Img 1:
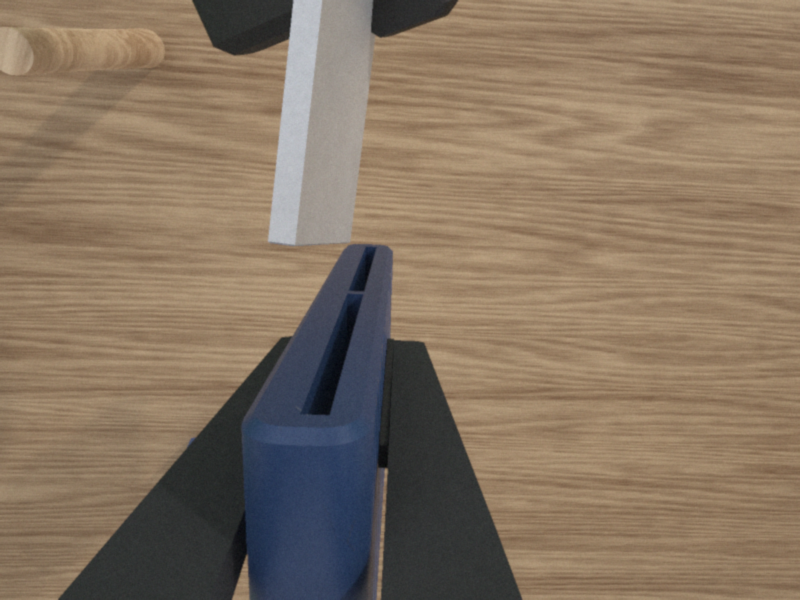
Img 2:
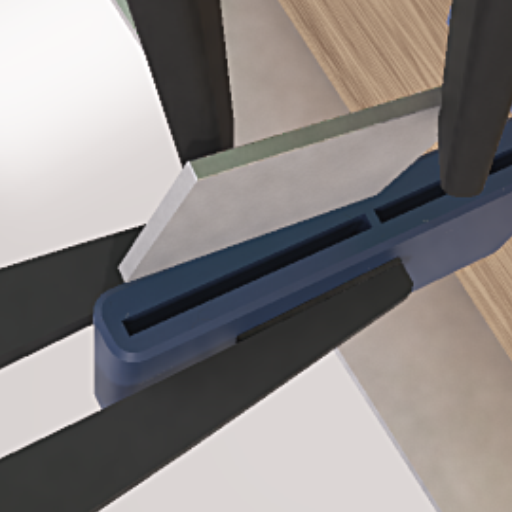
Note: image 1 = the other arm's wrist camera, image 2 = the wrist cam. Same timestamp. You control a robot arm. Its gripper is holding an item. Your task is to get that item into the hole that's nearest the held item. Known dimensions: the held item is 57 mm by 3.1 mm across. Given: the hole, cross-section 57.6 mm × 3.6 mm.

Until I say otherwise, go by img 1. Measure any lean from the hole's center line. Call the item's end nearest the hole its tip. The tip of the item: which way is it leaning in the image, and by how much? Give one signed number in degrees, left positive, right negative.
7°
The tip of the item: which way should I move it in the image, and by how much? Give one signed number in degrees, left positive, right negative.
-7°
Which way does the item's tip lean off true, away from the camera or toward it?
Toward
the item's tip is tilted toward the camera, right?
yes
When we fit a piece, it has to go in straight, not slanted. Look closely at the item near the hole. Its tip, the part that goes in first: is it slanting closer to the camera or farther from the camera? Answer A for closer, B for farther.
A
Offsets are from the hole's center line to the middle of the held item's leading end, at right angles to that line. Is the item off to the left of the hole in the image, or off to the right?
It's off to the left.
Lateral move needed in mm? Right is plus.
3.3 mm
